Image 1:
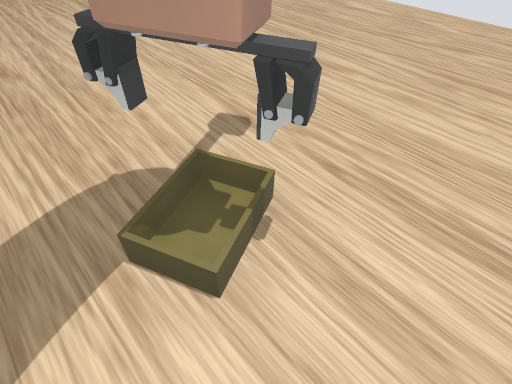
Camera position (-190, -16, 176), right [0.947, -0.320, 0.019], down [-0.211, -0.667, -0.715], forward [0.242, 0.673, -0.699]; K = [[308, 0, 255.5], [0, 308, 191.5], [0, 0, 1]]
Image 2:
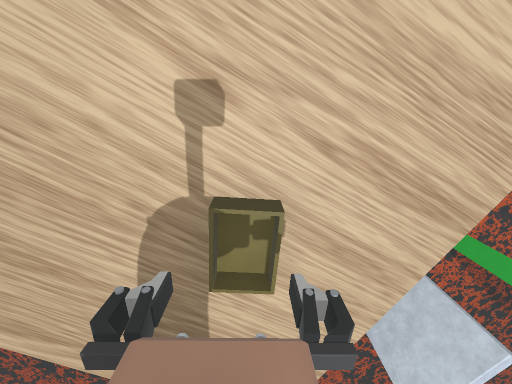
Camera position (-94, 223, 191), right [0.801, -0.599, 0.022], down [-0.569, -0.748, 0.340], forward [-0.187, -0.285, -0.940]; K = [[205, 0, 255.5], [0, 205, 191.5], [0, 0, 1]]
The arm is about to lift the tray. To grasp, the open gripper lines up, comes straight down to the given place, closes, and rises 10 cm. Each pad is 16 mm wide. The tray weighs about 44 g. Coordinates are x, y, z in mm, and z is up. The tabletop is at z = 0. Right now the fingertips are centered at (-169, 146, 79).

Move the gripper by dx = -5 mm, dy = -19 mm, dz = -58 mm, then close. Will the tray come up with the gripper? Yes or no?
Yes
